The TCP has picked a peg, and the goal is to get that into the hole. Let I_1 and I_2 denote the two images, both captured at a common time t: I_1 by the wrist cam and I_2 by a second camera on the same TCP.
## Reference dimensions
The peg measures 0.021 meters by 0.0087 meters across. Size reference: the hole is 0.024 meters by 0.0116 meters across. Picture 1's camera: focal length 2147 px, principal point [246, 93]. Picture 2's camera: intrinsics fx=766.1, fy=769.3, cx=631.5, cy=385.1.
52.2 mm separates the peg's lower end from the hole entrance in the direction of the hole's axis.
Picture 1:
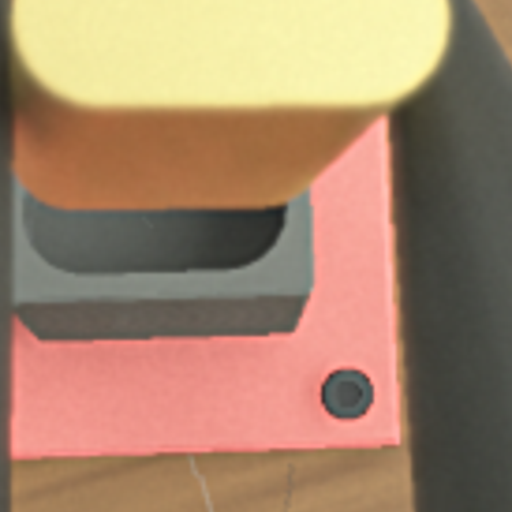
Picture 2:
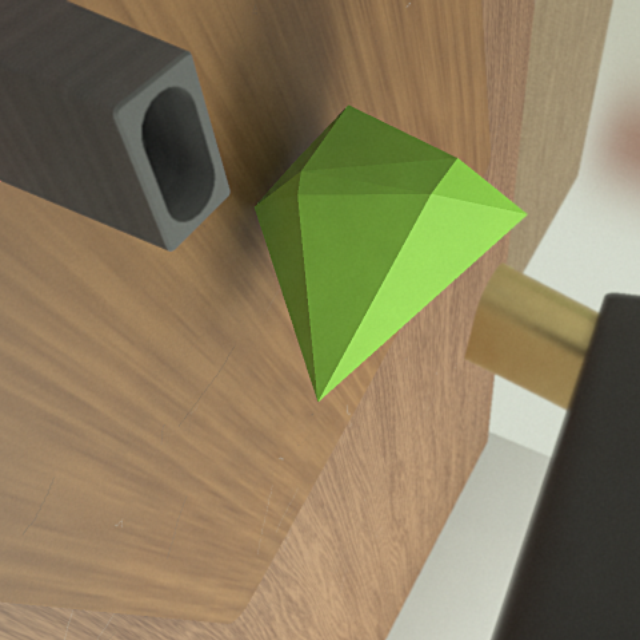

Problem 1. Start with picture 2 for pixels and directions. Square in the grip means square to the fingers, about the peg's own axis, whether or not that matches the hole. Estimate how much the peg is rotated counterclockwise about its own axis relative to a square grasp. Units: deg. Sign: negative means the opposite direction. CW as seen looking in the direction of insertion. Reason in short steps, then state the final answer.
Across its leading end, its midline runs from [470, 333] to [495, 294]
Square in the fingers, that would run from [470, 333] to [495, 294]
So it's rolled about 0°
Final answer: 0
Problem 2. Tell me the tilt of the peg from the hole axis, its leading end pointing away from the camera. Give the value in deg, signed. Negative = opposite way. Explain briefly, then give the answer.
If it were straight, the peg would be seen about 78° from end-on
It's seen about 82° from end-on
Its rear end leans 82 - 78 = 4° farther from the camera, so its leading end points closer to the camera
Final answer: -4
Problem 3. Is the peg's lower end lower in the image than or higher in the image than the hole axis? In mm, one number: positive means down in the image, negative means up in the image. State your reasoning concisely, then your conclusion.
Leading end at [483, 313], hole at [181, 158]
Gap along the axis ≈ 52.2 mm
Pushed straight in, it lands at [170, 182]
Its miss has a component of 26.8 px down in the image
Scale that way ≈ 6.51 px/mm
Offset = 26.8 / 6.51 = 4.1 mm
Final answer: 4.1
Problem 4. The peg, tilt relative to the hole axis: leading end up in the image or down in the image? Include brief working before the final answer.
Leading end at [483, 313]
10 mm back along its center line: [541, 342]
If it were straight, that would be at [543, 338]
The difference has a component of 5.1 px down in the image
At about 6.49 px/mm, that's 5.1 / 6.49 = 0.8 mm
Its rear end leans asin(0.8 / 10) = 5° that way, so its leading end points up in the image
Final answer: up
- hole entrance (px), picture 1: [154, 208]
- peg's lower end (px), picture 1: [168, 143]
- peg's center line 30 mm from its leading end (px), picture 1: [213, 53]
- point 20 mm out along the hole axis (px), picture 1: [148, 172]
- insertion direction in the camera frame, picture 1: [-0.02, 0.20, 0.98]
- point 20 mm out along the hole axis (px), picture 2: [301, 208]
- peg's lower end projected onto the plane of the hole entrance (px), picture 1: [180, 246]
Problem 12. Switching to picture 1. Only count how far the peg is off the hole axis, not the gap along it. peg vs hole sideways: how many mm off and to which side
2.3 mm, right
